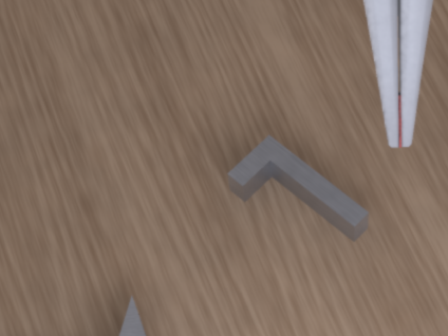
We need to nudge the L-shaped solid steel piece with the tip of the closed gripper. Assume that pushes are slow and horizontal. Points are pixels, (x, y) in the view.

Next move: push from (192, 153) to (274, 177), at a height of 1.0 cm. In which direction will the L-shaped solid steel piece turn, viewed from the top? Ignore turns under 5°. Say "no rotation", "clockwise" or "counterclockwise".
no rotation

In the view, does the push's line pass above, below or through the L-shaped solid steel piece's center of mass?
Through it

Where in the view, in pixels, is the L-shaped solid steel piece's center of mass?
(297, 185)
